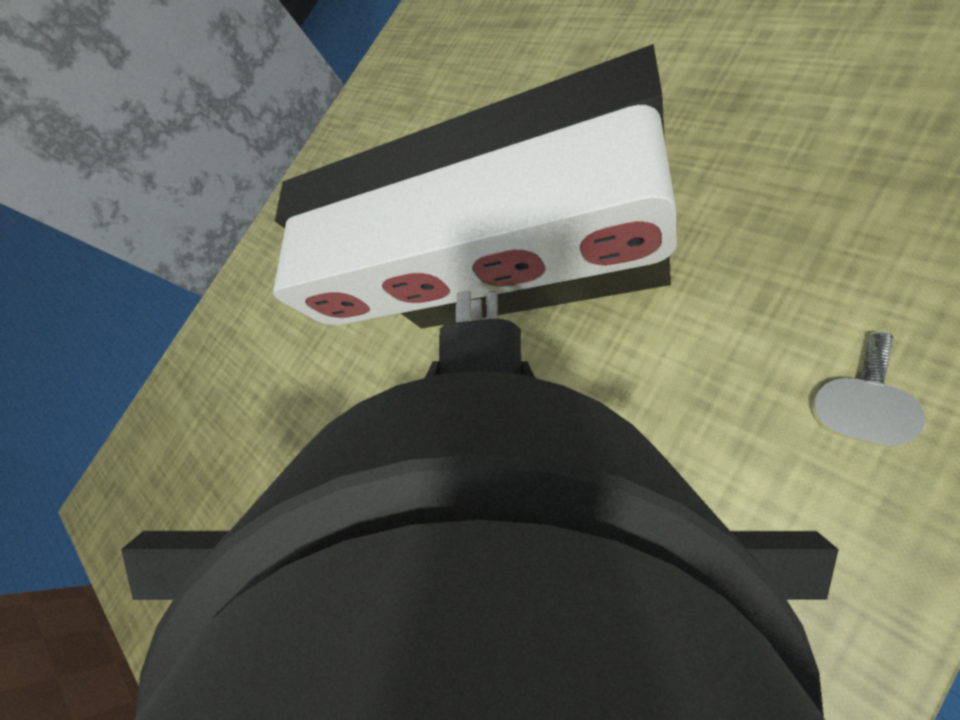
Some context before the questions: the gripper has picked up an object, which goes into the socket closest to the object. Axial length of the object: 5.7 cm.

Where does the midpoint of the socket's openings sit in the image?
(508, 269)
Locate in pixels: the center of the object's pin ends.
(479, 294)
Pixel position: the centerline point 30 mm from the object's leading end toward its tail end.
(479, 360)
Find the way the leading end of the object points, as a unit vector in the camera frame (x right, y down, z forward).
[0.00, -0.98, 0.19]
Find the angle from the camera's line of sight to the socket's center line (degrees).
59°
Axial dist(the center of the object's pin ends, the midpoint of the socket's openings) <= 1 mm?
No
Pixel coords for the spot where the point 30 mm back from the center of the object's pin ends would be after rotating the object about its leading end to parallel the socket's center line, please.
(479, 357)
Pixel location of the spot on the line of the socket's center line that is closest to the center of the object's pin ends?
(509, 286)
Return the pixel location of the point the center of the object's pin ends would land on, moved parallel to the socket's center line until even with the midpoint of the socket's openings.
(480, 278)
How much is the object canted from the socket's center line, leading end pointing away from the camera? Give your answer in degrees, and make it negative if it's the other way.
-9
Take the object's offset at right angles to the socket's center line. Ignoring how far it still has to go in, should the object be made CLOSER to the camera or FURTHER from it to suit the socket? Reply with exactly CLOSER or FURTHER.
CLOSER
